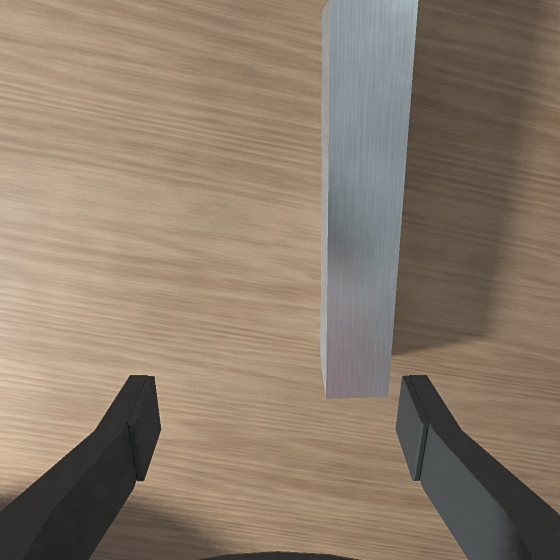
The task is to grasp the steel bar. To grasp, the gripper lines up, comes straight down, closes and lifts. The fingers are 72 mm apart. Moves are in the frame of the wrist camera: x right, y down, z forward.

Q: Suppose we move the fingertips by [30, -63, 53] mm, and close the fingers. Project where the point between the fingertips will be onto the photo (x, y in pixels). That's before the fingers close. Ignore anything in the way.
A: [351, 217]

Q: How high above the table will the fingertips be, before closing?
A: 17 mm

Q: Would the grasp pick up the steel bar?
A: Yes
